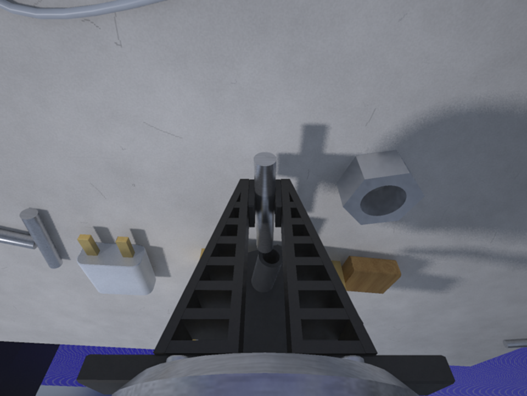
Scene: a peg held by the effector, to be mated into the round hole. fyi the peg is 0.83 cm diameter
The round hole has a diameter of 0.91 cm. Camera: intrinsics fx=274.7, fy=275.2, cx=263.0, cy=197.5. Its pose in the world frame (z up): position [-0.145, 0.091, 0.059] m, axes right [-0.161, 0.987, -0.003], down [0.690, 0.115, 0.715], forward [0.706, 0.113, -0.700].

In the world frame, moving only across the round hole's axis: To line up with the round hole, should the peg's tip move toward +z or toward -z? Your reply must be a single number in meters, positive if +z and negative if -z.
0.0033
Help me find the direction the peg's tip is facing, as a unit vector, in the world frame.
[0.99, 0.17, 0.00]
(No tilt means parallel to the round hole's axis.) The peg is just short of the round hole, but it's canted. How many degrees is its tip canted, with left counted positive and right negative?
-9.2°
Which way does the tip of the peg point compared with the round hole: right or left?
Right
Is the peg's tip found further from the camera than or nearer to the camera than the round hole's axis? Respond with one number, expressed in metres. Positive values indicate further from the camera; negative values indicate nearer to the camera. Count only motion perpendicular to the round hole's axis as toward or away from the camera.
0.0022
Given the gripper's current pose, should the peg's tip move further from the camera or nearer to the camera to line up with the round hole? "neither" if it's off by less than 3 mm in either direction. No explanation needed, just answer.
neither
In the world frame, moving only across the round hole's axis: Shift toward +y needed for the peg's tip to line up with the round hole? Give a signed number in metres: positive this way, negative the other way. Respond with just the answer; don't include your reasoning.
0.0037
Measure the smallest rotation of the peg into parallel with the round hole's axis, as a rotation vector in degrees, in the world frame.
[0, 0, -10]
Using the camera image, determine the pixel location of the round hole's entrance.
(271, 256)
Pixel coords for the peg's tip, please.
(265, 246)
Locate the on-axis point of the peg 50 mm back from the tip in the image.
(264, 169)
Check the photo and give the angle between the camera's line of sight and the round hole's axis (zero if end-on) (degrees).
34.1 degrees
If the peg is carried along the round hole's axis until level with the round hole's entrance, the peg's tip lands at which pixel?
(263, 249)
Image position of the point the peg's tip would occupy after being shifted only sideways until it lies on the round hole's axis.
(272, 252)
